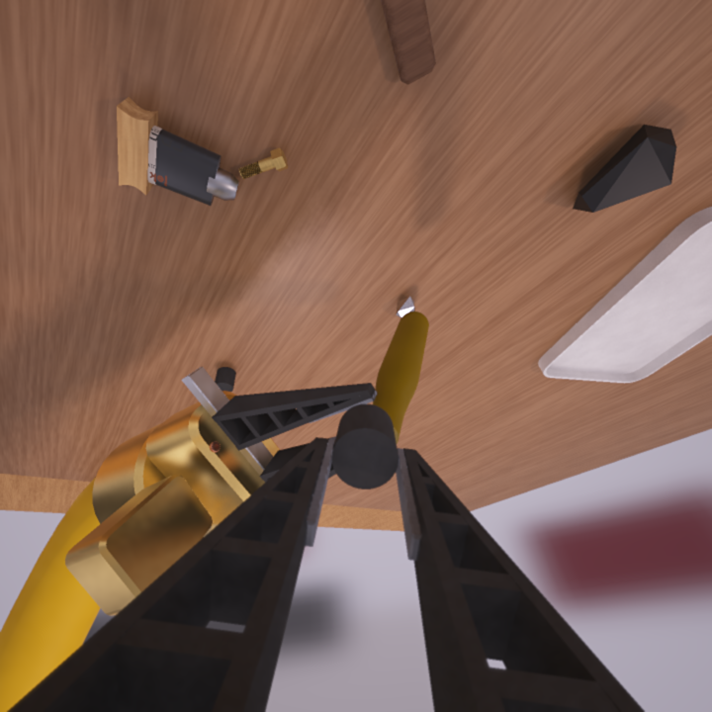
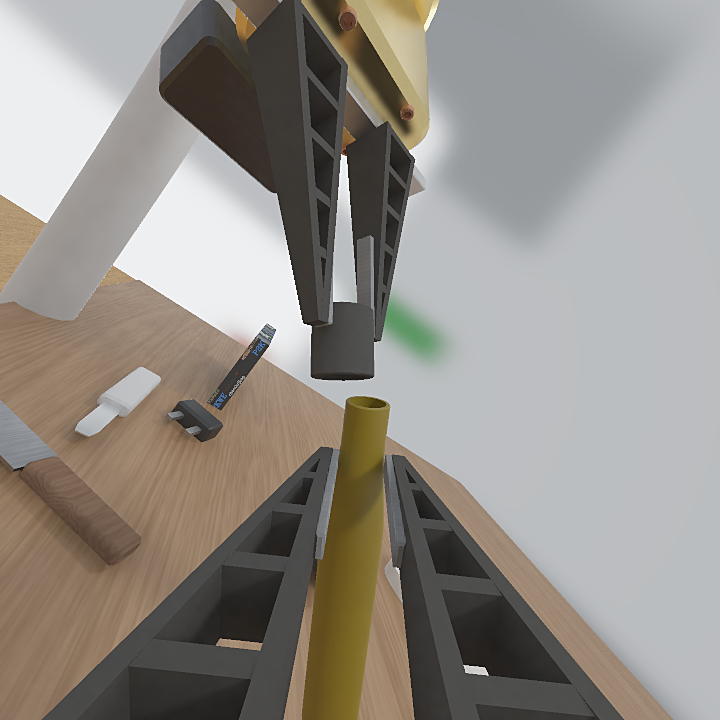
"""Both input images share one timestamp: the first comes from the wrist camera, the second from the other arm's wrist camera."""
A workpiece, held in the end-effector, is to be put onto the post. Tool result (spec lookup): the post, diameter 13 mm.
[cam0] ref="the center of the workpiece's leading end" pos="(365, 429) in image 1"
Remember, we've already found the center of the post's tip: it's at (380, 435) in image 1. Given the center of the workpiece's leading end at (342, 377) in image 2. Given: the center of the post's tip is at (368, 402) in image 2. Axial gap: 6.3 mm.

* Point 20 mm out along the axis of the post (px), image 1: (367, 478)
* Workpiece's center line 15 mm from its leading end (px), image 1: (365, 451)
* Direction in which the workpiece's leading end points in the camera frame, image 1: [0.04, -0.20, 0.98]
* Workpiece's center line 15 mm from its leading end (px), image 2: (342, 326)
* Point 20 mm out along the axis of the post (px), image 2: (376, 333)
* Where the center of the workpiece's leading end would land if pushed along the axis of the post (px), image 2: (340, 398)
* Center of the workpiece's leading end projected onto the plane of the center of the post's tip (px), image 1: (370, 418)
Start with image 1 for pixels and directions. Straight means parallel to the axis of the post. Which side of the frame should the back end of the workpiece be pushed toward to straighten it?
Left
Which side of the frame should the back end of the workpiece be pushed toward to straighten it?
Left
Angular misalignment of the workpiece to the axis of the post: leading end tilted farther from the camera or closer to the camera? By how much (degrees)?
Farther, 18°
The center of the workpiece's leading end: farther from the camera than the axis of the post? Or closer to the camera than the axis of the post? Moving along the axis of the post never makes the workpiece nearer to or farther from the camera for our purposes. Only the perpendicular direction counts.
Closer
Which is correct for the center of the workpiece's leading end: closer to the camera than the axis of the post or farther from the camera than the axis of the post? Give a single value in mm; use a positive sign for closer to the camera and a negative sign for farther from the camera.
6.1
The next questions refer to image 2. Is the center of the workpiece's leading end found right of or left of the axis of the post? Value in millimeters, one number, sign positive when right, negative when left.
-8.2
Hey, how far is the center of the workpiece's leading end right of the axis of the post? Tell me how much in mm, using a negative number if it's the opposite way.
-8.2
